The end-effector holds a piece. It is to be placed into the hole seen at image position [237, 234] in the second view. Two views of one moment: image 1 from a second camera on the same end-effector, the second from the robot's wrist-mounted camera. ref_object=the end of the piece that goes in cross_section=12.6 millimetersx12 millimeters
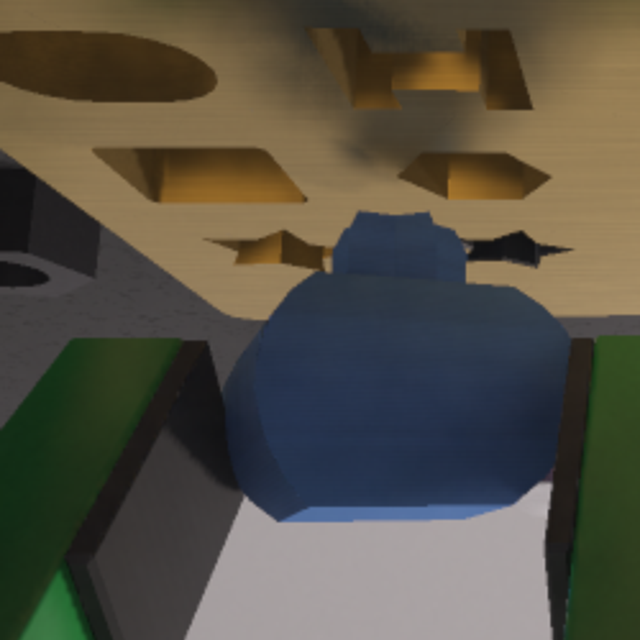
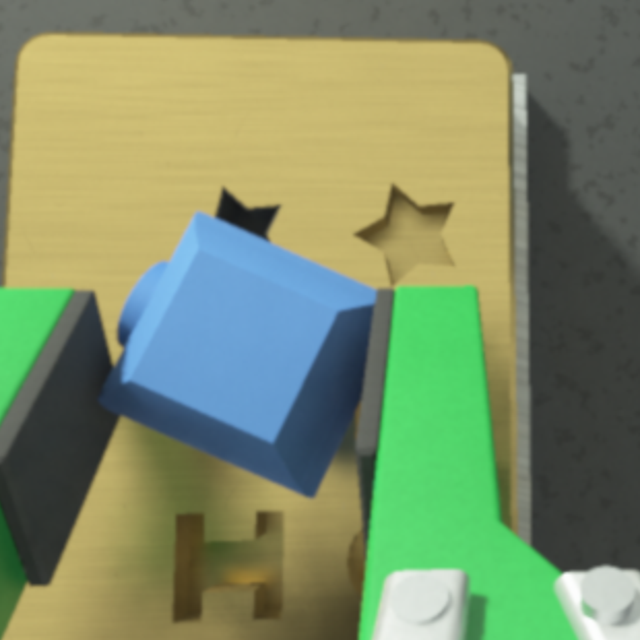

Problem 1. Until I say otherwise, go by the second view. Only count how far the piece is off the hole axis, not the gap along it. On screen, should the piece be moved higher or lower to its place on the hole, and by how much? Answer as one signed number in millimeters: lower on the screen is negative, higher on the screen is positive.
+19.1 mm

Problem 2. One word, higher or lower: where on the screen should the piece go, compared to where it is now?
higher

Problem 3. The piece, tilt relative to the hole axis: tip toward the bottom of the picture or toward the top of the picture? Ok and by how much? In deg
2.1 degrees down

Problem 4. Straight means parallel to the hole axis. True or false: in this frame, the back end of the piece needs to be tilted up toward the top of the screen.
False

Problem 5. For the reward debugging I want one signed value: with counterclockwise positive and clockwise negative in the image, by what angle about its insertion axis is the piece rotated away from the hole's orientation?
-24.8°
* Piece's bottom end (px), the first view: (398, 224)
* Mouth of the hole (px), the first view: (508, 250)
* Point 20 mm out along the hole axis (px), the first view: (504, 425)
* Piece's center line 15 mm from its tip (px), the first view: (396, 375)
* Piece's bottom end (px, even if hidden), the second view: (286, 365)
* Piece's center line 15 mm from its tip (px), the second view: (261, 355)
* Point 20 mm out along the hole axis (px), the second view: (200, 207)
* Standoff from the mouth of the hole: 3.3 mm
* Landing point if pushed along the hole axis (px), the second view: (290, 366)
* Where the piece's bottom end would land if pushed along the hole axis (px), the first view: (400, 191)
